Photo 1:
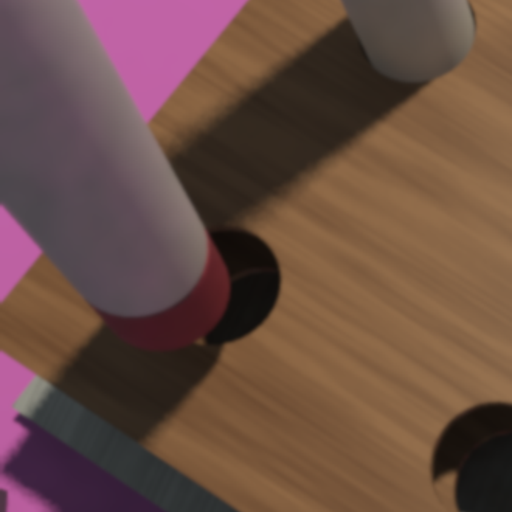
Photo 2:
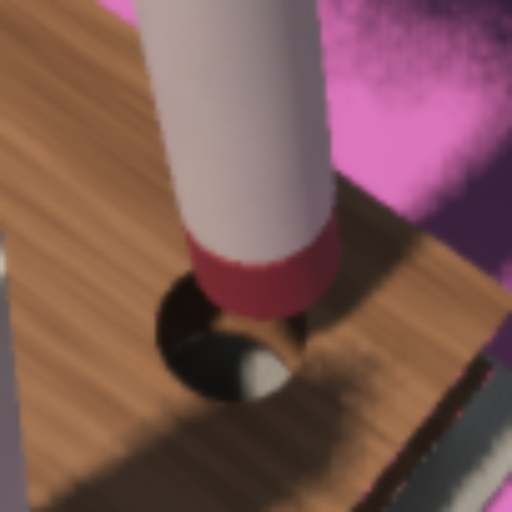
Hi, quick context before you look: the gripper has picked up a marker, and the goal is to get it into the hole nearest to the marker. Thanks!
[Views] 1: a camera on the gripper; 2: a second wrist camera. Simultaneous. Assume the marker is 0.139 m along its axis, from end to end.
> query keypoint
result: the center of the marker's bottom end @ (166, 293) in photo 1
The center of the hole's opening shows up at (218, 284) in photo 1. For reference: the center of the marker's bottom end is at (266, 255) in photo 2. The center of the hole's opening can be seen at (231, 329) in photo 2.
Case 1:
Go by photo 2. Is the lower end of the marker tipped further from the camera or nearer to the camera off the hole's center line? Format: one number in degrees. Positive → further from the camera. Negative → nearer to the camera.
2
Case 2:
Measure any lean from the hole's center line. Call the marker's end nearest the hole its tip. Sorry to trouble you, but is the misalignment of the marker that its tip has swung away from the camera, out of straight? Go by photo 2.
Yes
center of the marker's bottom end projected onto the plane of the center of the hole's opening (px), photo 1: (193, 315)
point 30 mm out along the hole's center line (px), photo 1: (125, 197)
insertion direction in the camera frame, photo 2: [0.00, 0.35, 0.94]
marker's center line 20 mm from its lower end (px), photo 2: (251, 159)
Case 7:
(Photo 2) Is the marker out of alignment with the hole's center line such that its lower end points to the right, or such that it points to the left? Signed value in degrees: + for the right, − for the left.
6
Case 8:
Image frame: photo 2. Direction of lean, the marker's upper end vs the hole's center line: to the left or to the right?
left
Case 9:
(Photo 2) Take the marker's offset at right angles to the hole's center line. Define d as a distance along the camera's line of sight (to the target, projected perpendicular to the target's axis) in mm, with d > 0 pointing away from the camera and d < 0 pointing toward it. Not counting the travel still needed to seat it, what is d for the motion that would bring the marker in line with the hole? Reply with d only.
-3.6
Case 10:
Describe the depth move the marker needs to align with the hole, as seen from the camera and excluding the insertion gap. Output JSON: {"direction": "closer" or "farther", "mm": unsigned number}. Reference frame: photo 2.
{"direction": "closer", "mm": 3.6}
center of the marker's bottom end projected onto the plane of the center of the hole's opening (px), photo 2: (261, 295)
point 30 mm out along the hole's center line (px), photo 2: (245, 189)
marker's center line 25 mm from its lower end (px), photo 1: (110, 213)
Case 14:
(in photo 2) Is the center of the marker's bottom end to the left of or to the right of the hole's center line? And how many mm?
2.3 mm right
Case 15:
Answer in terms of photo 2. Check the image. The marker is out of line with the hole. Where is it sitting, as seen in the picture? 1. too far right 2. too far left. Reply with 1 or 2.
1
